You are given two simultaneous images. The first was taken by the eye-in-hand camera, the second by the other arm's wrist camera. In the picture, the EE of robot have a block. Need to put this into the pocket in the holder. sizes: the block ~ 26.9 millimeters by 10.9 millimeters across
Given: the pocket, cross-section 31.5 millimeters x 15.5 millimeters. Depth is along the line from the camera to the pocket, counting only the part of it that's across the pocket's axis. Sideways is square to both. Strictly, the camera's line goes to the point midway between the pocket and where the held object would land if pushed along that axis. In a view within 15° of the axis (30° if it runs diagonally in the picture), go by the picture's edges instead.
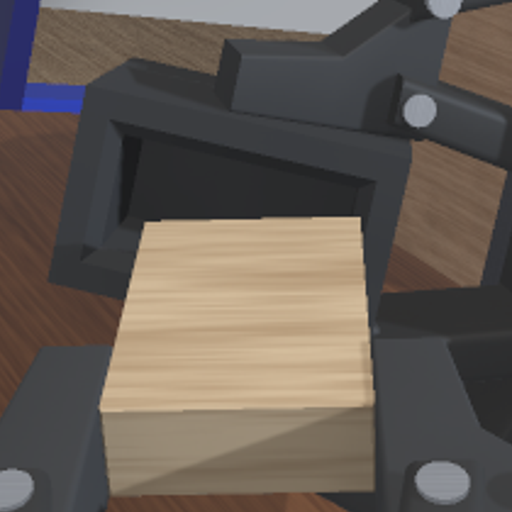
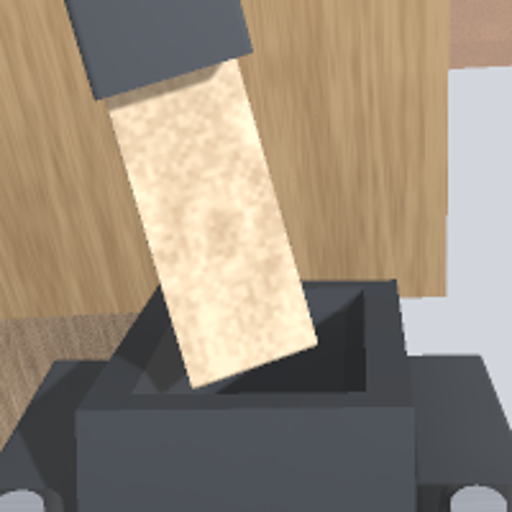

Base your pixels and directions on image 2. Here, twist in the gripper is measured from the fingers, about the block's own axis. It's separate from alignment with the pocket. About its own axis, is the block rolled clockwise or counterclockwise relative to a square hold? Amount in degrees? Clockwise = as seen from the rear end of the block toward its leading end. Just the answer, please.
0°

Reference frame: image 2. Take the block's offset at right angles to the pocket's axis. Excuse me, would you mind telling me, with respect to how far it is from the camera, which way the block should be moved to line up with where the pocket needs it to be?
Farther from the camera

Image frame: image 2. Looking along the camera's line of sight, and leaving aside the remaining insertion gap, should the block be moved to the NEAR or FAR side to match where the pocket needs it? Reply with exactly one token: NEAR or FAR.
FAR

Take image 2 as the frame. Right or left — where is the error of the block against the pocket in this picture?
Left

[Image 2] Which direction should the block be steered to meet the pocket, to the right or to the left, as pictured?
It should be steered to the right.

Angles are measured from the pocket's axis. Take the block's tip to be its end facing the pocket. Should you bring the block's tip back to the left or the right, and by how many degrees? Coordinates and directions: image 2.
The left, 15°

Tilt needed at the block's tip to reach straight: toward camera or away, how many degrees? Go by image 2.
Toward, 6°

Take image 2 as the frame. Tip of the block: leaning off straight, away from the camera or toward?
Away

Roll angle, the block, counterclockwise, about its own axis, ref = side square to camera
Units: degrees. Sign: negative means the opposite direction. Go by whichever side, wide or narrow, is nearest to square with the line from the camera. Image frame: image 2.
3

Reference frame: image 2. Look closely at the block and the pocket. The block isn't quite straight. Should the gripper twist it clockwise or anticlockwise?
clockwise

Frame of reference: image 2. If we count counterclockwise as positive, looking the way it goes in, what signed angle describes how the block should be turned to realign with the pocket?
-13°

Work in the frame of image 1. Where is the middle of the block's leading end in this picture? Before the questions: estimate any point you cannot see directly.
[254, 255]

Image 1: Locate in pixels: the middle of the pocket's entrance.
[226, 222]

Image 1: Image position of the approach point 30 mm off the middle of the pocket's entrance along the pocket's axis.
[186, 297]

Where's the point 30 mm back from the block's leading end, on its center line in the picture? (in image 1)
[242, 411]

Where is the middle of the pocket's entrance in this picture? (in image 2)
[264, 333]

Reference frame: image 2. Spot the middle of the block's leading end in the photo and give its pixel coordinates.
[232, 316]

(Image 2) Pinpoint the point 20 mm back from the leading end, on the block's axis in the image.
[173, 114]

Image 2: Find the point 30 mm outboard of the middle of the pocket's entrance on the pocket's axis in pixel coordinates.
[258, 24]

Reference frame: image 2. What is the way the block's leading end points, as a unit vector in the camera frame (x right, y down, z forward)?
[0.26, 0.96, 0.13]

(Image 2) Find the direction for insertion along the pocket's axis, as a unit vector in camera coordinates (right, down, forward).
[0.02, 1.00, 0.01]

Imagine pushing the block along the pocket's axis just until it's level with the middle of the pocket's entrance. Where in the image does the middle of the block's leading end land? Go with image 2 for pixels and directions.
[233, 348]

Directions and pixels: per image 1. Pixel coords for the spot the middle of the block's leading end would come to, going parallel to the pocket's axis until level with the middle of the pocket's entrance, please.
[257, 248]

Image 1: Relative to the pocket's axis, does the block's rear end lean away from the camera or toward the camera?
Away

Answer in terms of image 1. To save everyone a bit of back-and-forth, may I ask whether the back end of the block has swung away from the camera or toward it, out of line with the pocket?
Away
